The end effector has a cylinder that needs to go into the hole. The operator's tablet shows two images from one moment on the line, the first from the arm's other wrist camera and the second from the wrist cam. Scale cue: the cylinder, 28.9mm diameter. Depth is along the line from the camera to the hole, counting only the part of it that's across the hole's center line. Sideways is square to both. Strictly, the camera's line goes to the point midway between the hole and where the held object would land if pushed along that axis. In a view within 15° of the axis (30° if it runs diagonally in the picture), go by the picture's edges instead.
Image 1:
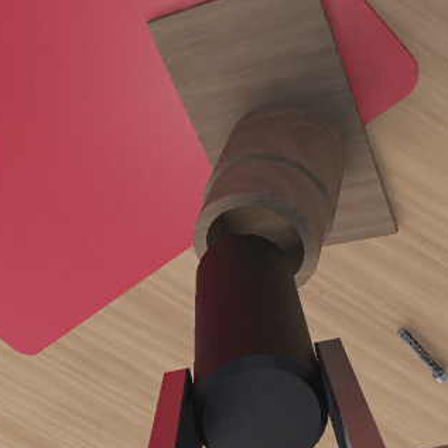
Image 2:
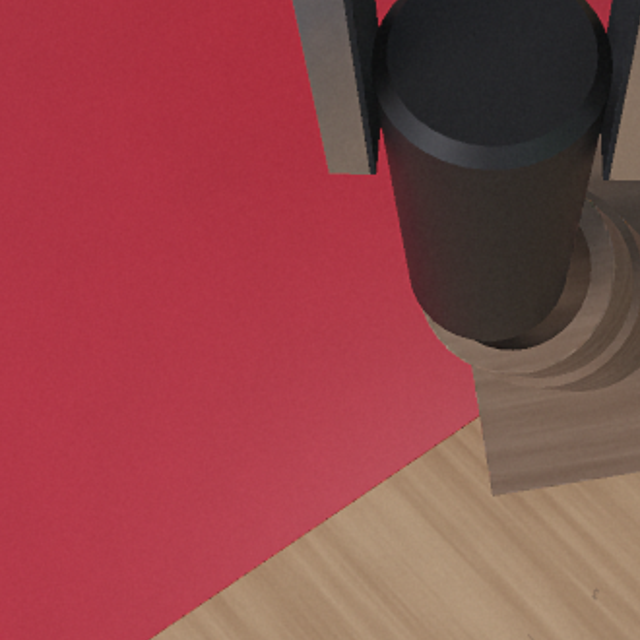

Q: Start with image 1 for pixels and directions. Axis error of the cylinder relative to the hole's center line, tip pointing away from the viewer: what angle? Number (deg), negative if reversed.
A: 19
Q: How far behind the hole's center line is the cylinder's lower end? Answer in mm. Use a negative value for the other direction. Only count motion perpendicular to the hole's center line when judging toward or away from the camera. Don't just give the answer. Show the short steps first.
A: Image 1: tip at [243, 276], hole at [254, 248]
Image 2: tip at [487, 268], hole at [512, 270]
Let g be the gap along the axis, d the offset away from image 1's camera, and s the offset to the right in image 1
s ≈ -0.3 mm
In image 1 it looks 9.1 mm out along the axis: 0.63 g + 0.78 d = 9.1
In image 2 it looks 1.7 mm across the axis (down is positive): 1.0 d - 0.01 s = 1.7
Solving: g = 12.3 mm, d = 1.7 mm
=> 1.7
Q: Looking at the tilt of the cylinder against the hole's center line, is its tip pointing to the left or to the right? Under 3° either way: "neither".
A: left
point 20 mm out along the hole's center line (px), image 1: [240, 288]
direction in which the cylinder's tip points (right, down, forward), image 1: [-0.03, -0.34, 0.94]
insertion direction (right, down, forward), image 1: [0.23, -0.57, 0.79]
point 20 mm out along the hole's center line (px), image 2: [480, 254]
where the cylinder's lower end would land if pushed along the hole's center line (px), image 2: [507, 277]
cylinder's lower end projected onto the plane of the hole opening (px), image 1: [252, 251]
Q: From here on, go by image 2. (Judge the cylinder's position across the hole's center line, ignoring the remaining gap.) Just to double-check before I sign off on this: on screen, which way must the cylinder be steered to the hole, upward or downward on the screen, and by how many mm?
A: Upward, 1.7 mm
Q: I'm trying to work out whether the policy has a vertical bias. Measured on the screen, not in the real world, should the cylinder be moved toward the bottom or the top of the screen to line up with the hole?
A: Top
